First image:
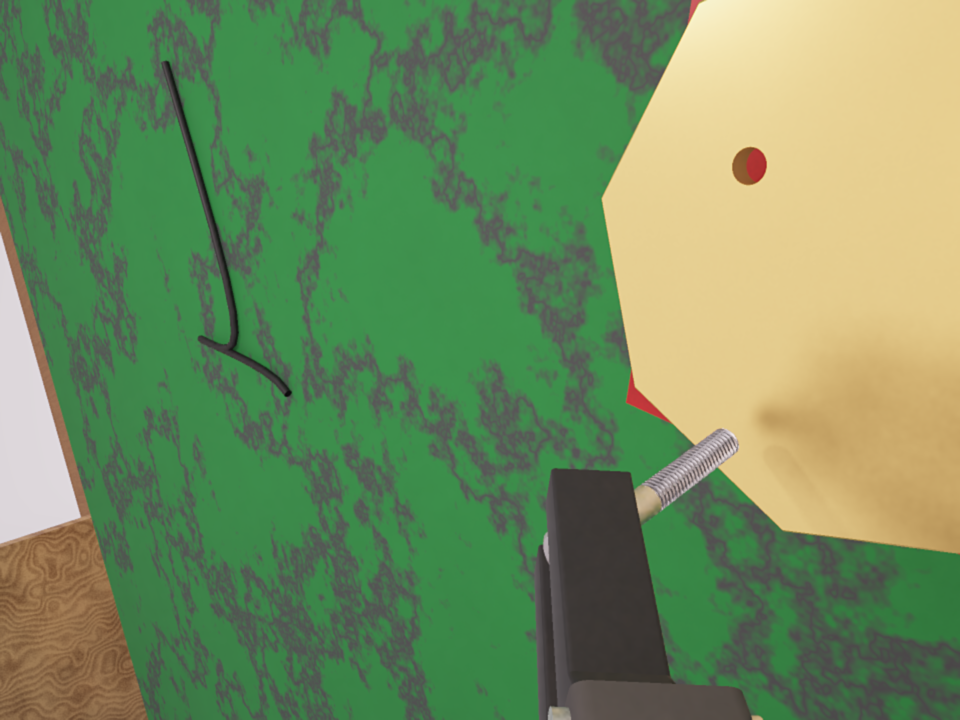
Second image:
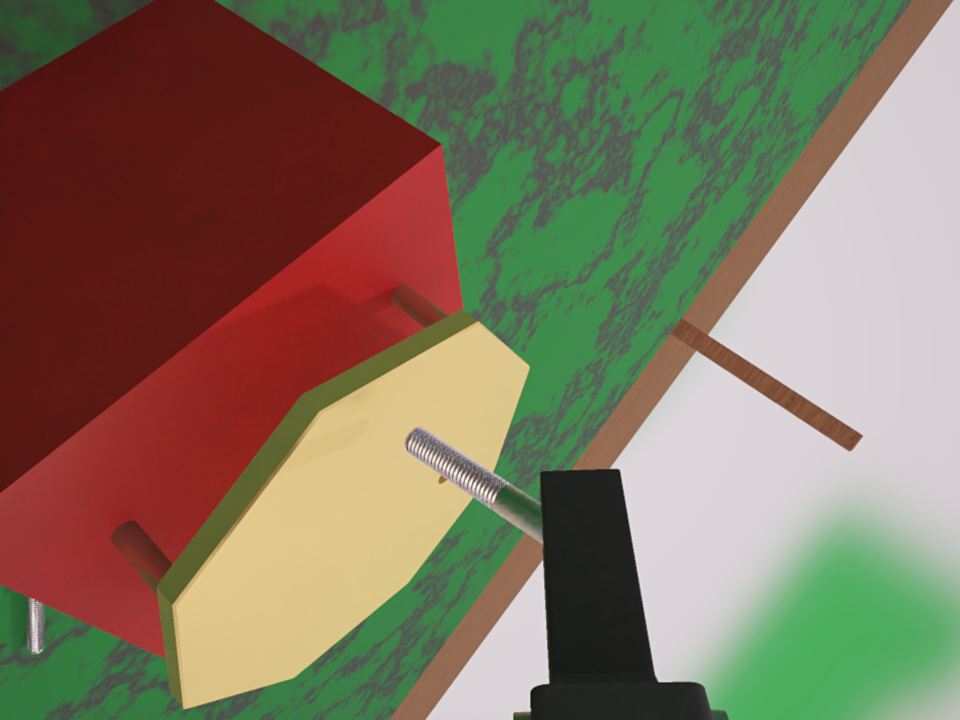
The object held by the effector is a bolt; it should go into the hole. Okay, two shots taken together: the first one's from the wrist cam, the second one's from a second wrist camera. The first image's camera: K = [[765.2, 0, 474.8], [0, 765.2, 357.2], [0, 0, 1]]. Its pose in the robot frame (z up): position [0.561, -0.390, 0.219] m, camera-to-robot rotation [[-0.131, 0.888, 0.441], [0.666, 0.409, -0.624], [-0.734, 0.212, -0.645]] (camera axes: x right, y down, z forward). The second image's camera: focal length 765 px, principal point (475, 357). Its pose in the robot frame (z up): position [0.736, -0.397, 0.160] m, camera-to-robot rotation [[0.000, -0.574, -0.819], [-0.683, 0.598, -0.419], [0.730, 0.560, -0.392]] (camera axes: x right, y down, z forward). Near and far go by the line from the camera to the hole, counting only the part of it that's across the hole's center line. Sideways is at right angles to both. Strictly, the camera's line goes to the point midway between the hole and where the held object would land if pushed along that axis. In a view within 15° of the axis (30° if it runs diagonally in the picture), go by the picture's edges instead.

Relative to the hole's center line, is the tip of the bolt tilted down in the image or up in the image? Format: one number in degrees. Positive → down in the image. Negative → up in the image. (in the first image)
-9
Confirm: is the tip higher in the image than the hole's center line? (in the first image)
no
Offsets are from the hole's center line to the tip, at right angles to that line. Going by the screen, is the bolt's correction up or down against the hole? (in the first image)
The correction is up on the screen.
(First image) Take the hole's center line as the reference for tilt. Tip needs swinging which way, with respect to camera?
Away from the camera.
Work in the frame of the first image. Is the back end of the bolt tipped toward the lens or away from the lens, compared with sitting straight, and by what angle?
Away from the lens, 10°
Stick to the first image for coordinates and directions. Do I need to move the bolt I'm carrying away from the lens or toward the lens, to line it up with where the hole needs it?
I need to move it toward the lens.
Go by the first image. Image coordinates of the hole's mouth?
(749, 166)
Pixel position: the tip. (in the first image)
(726, 440)
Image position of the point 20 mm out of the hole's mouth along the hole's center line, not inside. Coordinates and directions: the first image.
(677, 173)
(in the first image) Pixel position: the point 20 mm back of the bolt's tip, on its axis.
(648, 499)
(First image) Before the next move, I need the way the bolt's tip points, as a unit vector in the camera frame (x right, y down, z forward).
[0.77, -0.39, 0.51]
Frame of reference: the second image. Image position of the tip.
(414, 439)
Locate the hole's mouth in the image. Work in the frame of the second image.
(447, 473)
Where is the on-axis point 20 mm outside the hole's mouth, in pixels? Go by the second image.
(515, 531)
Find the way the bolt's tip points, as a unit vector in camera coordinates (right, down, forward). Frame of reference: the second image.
[-0.73, -0.40, 0.55]
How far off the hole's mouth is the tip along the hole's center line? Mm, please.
6.9 mm
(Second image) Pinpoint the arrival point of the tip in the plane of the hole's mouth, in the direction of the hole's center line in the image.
(385, 414)
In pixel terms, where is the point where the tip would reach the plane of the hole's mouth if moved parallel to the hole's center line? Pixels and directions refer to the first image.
(747, 429)
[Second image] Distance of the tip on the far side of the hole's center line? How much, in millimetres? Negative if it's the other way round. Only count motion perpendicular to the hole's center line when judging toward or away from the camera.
-43.8
